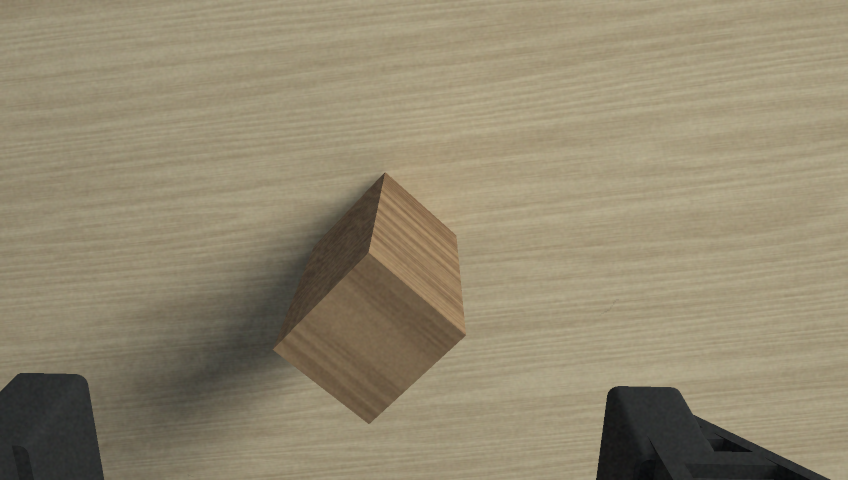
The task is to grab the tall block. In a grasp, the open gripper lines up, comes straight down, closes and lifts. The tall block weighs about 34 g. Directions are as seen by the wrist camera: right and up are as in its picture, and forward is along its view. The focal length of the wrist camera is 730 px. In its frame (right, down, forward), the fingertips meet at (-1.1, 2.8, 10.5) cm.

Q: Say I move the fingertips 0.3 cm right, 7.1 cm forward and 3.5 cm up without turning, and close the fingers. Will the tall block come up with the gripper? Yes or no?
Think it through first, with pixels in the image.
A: Open fingertips: (242, 207) and (542, 214)
Their height above the table: 3.8 cm
Way in: clear.
The fingers overlap it by 2.4 cm from their tips.
They meet a corner or a slope.
That's too steep for friction to hold.
Answer: No

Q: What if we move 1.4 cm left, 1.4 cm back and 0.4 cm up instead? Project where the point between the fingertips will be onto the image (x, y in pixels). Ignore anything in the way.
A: (221, 436)

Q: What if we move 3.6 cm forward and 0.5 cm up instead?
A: (368, 361)

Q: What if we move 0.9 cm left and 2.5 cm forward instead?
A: (310, 399)
